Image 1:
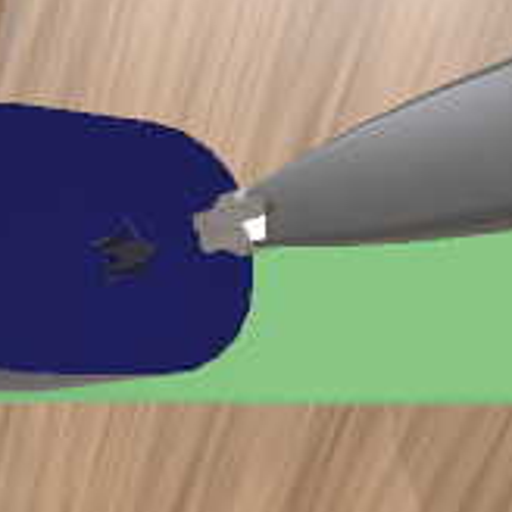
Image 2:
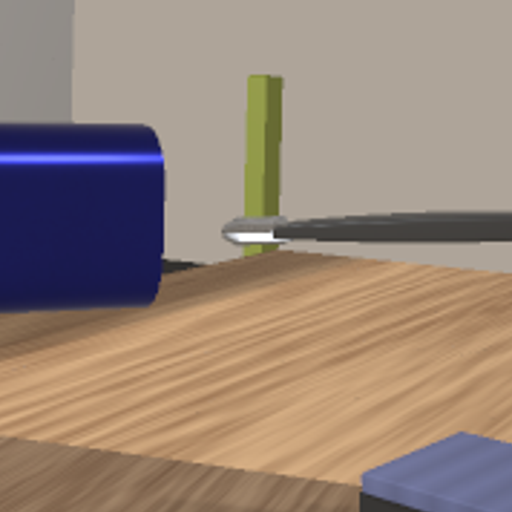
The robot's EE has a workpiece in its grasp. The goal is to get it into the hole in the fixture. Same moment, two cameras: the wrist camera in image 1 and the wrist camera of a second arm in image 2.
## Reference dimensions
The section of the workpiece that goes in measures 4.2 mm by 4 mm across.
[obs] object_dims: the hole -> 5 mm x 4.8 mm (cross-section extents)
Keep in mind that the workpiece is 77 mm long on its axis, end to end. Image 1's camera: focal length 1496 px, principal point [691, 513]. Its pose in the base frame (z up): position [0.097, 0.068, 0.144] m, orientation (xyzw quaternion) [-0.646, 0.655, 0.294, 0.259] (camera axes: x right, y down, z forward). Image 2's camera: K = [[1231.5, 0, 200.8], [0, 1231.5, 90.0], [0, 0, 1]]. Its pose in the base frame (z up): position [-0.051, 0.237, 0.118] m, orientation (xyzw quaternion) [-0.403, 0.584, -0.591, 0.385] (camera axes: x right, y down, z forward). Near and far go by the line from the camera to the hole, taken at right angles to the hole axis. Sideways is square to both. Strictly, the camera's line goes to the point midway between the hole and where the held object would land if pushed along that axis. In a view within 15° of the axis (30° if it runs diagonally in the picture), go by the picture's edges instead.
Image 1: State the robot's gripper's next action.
It's lined up and straight, so guide it straight in.
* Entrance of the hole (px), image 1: [128, 254]
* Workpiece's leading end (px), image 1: [206, 232]
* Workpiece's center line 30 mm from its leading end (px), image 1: [462, 162]
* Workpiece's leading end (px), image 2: [223, 232]
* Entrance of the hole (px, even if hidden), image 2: [141, 234]
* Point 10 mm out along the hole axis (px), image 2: [206, 232]
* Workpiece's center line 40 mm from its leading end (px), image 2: [456, 226]
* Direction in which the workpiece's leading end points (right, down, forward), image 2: [-0.92, -0.02, -0.38]
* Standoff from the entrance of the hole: 12.8 mm
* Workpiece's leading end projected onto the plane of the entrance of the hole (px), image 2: [141, 234]
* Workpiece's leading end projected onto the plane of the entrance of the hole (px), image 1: [128, 254]
